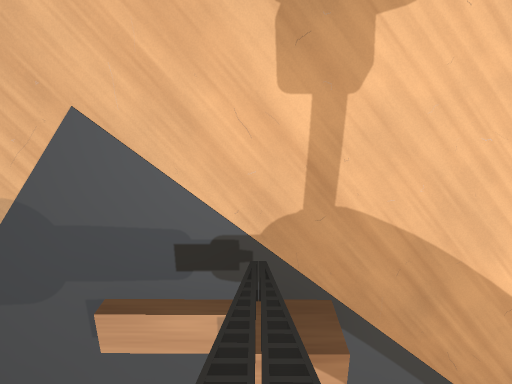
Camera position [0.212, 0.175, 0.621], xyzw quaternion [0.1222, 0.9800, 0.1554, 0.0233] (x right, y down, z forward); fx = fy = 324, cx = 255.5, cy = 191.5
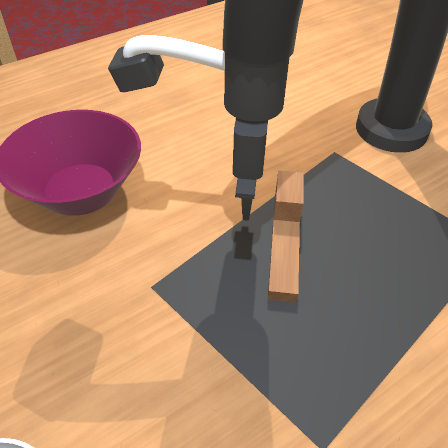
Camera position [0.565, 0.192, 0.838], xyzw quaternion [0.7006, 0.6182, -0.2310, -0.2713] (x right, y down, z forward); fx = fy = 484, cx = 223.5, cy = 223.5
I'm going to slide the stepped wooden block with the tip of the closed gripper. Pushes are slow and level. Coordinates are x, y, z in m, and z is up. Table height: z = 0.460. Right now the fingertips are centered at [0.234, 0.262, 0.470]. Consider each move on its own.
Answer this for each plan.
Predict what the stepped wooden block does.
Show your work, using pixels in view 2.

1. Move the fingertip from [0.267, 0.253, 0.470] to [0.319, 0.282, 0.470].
Center of mass: [286, 222]
Path: [241, 242] to [281, 283]
Looking along the push, its line passes 0.050 m right of the center of mass.
Pushing on the right turns it counterclockwise.
Answer: It slides, and turns counterclockwise by about 10° (seen from above).

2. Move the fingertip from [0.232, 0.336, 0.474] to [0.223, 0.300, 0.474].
Center of mass: [286, 222]
Path: [315, 207] to [279, 204]
Looking along the push, its line passes 0.026 m right of the center of mass.
Pushing on the right turns it counterclockwise.
Answer: It slides, and turns counterclockwise by about 20° (seen from above).

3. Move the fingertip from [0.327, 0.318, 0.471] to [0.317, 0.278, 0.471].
Center of mass: [286, 222]
Path: [321, 286] to [276, 281]
Looking along the push, its line passes 0.070 m left of the center of mass.
Pushing on the left turns it clockwise.
Answer: It slides, and turns clockwise by about 15° (seen from above).
